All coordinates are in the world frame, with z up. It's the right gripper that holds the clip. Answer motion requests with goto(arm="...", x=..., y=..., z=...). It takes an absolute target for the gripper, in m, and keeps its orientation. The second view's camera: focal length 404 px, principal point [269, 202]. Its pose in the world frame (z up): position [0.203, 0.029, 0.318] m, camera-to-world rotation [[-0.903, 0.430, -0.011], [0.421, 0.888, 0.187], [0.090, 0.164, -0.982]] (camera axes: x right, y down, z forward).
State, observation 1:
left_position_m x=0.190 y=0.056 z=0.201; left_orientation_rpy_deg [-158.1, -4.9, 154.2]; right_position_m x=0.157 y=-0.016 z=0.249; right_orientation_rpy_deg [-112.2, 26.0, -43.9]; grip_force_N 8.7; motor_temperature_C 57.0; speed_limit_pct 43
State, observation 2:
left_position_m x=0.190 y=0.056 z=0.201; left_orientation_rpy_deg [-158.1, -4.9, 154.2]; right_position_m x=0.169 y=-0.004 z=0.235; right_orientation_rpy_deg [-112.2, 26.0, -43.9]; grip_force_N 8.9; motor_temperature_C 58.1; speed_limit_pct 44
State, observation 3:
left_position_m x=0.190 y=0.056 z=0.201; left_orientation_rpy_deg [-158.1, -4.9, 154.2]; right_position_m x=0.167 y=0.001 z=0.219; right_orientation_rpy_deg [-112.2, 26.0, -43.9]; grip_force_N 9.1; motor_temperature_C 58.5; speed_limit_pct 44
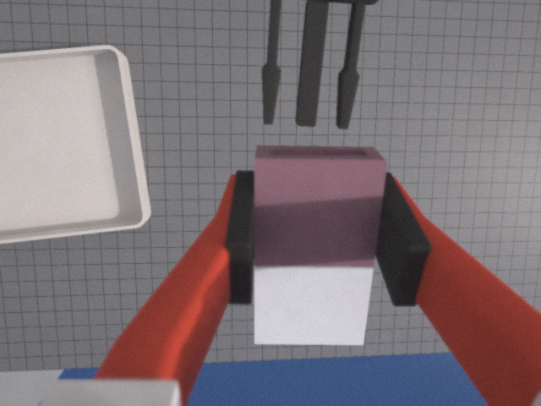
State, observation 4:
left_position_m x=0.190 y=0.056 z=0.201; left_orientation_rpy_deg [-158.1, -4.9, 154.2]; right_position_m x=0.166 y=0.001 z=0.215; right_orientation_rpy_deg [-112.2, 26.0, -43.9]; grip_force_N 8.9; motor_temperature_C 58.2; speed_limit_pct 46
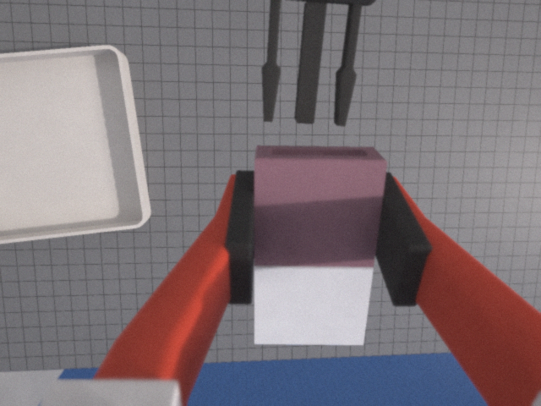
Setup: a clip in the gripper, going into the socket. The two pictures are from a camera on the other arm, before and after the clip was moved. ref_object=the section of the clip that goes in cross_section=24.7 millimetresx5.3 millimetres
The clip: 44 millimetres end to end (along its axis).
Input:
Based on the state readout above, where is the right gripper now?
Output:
x=0.166 y=0.001 z=0.215
